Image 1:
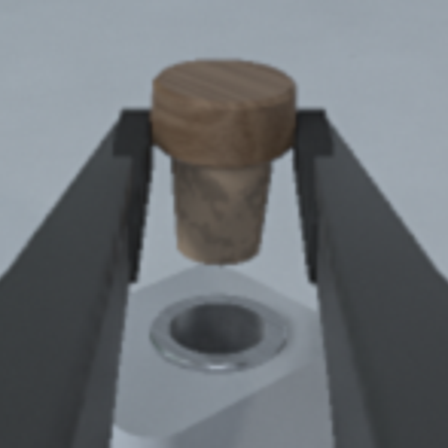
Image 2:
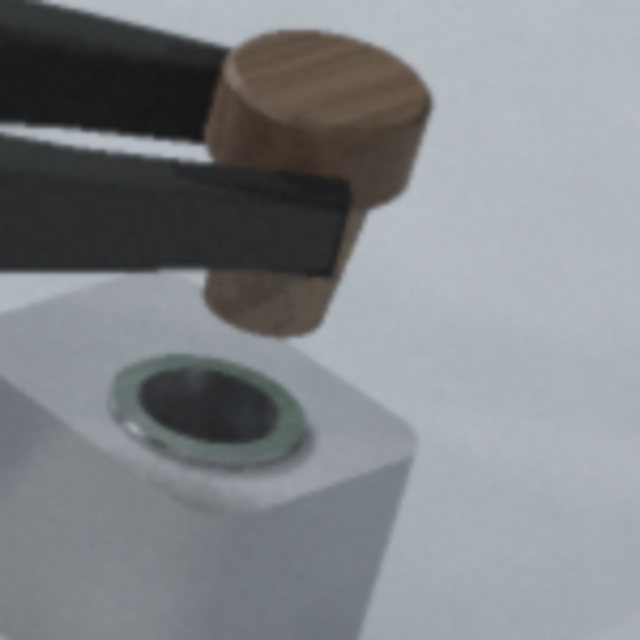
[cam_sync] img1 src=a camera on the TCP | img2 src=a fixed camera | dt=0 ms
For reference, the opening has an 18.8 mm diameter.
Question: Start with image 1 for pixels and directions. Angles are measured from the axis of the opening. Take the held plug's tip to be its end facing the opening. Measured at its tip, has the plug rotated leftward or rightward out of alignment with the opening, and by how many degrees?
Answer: Leftward, 2°
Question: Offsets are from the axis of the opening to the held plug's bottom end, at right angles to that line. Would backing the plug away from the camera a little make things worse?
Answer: Yes
